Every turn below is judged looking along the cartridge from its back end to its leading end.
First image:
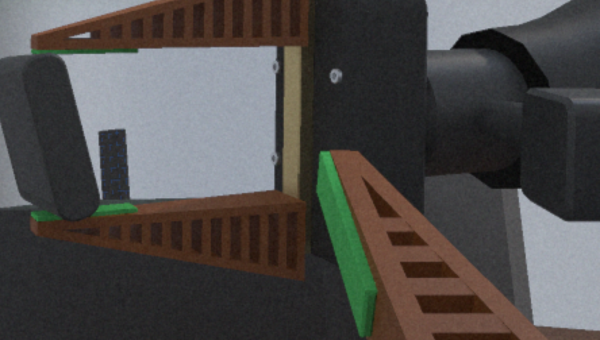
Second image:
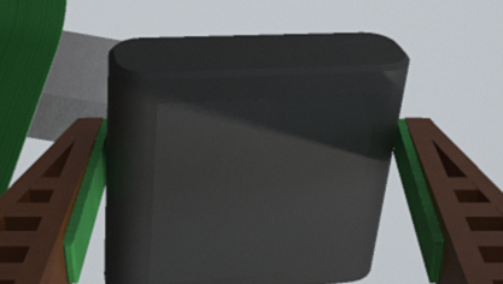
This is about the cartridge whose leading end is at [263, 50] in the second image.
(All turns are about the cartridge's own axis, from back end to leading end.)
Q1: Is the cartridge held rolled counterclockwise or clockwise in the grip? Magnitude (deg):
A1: clockwise, 14°
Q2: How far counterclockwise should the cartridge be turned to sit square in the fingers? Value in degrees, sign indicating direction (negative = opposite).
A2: 14
